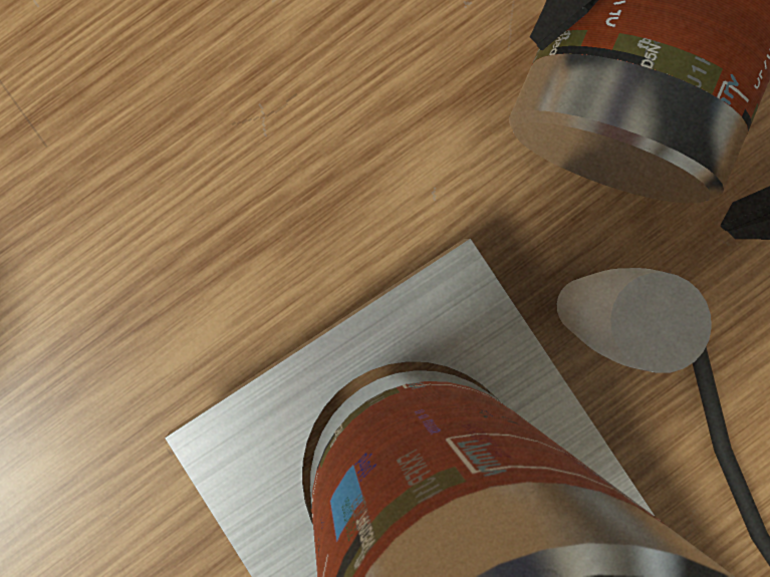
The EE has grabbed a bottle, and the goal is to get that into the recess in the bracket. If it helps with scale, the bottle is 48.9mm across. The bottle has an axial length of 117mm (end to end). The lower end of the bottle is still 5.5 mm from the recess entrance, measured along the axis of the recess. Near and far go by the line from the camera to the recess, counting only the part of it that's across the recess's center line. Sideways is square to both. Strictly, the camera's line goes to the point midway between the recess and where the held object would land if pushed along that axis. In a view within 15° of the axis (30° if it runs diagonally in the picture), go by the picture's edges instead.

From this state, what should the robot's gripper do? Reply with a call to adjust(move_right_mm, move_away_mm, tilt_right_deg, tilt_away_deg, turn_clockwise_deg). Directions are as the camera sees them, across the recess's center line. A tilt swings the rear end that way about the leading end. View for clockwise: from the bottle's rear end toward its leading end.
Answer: adjust(-0.6, 0.1, 0, 0, 0)
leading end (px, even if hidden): (421, 481)
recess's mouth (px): (415, 476)
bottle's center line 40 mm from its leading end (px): (460, 552)
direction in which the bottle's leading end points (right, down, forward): [0.02, 0.07, 1.00]
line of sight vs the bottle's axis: 18 deg
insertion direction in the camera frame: [0.01, 0.07, 1.00]
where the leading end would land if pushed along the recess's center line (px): (417, 474)
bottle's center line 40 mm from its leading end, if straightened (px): (461, 552)
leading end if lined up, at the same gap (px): (419, 483)
